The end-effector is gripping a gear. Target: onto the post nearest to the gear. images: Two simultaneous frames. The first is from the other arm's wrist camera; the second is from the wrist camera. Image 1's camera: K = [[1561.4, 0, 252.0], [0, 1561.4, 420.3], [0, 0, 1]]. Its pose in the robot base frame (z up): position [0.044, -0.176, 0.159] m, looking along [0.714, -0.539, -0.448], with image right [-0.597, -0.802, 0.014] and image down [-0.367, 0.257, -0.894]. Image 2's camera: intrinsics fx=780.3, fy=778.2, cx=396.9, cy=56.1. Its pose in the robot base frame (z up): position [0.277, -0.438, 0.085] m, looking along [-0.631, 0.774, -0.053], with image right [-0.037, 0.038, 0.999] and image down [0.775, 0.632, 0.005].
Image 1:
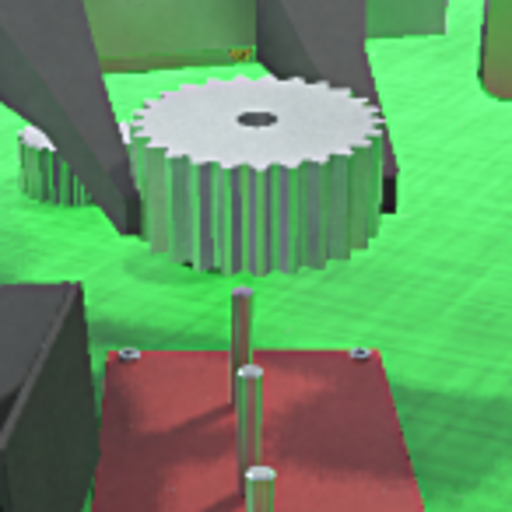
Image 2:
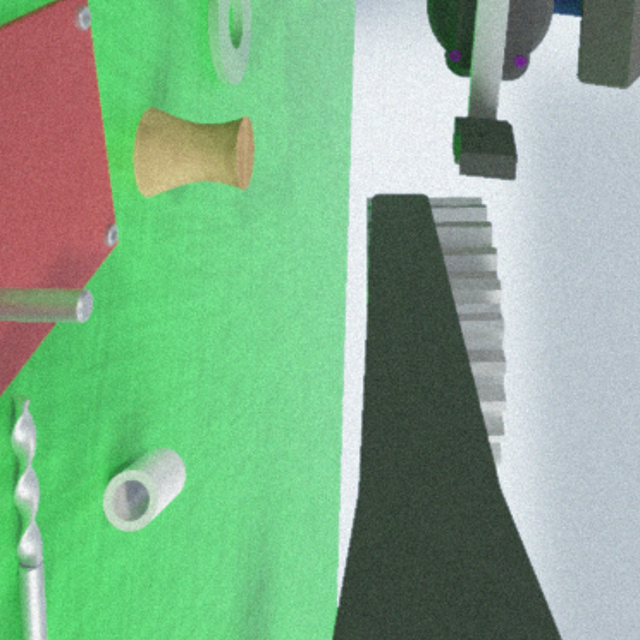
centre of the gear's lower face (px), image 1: [257, 222]
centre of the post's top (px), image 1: [260, 471]
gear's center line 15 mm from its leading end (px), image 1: [257, 134]
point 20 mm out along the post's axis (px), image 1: [262, 365]
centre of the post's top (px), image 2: [87, 305]
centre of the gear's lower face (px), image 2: [366, 331]
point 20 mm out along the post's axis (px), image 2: [213, 308]
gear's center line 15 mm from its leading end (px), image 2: [466, 329]
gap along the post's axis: 44.1 mm
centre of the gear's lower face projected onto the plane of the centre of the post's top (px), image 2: [79, 324]
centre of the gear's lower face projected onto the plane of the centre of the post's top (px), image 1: [253, 462]

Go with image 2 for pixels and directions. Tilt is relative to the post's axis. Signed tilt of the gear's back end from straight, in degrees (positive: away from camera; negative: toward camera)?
+5.1°

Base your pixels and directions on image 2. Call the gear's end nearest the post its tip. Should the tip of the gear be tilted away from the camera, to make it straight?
Yes

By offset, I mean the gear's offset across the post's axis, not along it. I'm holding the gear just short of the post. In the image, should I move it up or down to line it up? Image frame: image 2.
up

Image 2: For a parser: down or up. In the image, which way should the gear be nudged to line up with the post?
up

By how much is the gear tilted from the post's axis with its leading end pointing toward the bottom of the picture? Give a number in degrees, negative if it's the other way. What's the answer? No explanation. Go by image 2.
+2.1

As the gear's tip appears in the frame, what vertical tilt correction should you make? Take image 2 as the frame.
Tip tilted up

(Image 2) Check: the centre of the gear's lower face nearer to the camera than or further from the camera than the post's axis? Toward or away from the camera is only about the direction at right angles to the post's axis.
nearer

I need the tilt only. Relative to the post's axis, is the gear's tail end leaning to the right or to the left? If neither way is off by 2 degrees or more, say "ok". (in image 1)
ok

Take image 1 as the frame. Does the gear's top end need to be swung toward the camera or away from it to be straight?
The top end needs to be swung away from the camera.

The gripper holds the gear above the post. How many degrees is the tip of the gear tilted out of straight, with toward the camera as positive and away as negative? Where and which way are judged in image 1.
-5.4°
